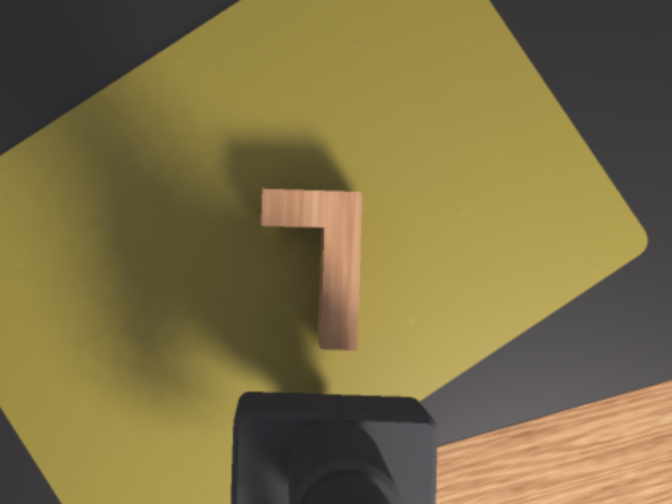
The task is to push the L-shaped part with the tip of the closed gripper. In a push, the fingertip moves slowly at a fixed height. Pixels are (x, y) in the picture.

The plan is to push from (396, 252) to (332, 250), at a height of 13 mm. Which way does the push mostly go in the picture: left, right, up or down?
left

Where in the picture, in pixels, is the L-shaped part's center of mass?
(325, 251)

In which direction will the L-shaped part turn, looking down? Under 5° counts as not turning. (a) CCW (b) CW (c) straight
c
